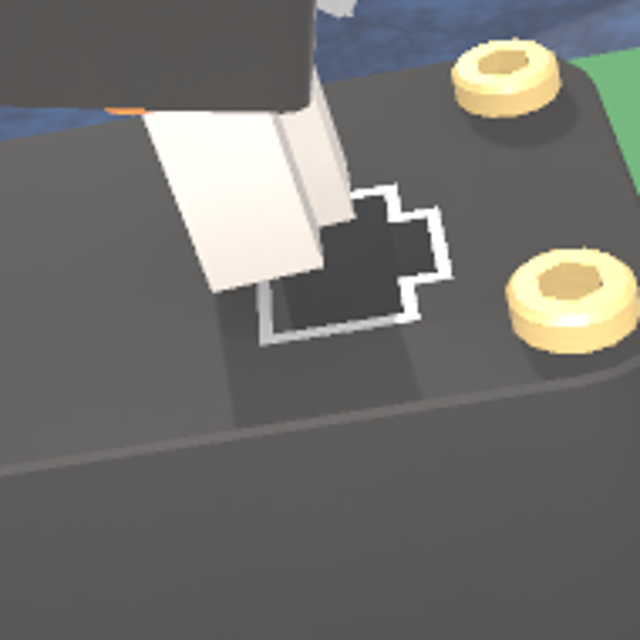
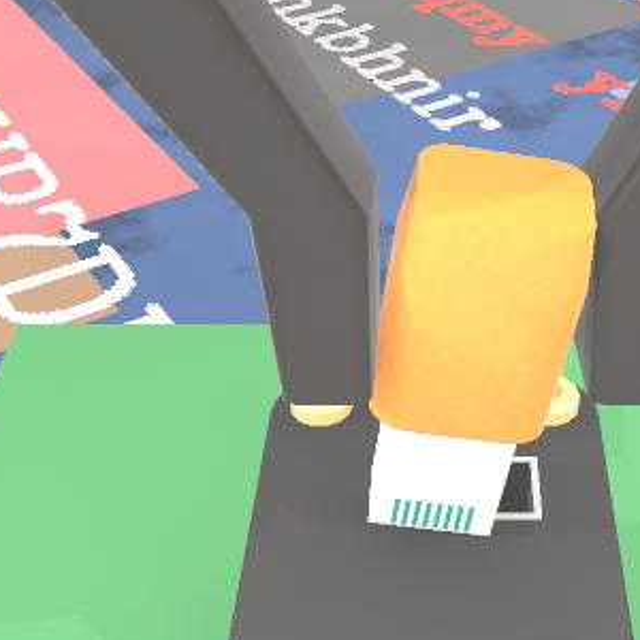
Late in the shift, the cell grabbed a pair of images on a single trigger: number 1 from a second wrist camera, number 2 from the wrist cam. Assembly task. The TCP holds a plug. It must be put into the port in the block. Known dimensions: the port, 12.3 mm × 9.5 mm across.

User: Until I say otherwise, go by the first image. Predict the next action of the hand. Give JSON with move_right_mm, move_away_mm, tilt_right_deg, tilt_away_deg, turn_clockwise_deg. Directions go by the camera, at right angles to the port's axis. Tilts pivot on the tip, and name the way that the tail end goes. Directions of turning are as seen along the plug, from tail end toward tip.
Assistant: {"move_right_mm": 3.4, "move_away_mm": -4.4, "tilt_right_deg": 5, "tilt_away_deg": 9, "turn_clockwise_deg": 0}
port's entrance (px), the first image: (331, 261)
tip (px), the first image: (262, 214)
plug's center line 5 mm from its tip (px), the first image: (239, 152)
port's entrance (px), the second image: (470, 486)
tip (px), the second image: (429, 503)
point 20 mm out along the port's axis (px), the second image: (472, 325)
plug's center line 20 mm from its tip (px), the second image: (466, 353)
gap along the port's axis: 1 mm
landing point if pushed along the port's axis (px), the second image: (429, 513)
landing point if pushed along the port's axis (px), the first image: (266, 232)
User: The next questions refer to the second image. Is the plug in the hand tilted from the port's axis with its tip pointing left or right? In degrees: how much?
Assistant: 9.8 degrees left
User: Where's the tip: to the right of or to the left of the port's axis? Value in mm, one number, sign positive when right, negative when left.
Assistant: -4
